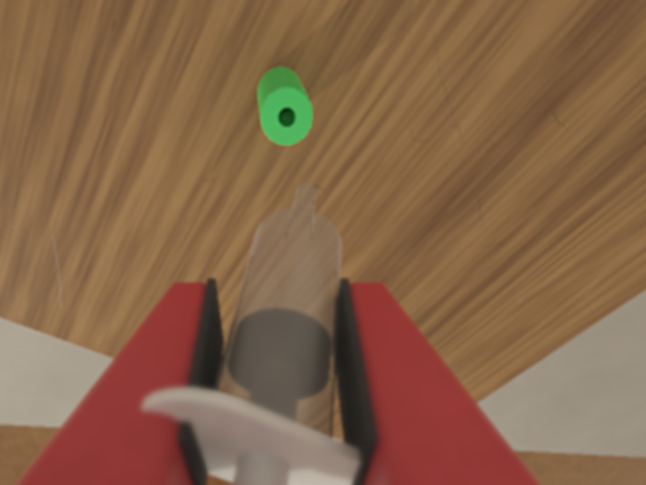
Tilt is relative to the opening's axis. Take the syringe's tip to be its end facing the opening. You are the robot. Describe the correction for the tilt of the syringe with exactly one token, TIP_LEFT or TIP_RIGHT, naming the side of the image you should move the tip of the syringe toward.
TIP_LEFT
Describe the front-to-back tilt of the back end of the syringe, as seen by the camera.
Leaning away from the camera
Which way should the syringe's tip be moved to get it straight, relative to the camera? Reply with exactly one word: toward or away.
away
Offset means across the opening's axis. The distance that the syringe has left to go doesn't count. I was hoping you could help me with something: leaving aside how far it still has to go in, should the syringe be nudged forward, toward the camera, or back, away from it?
forward
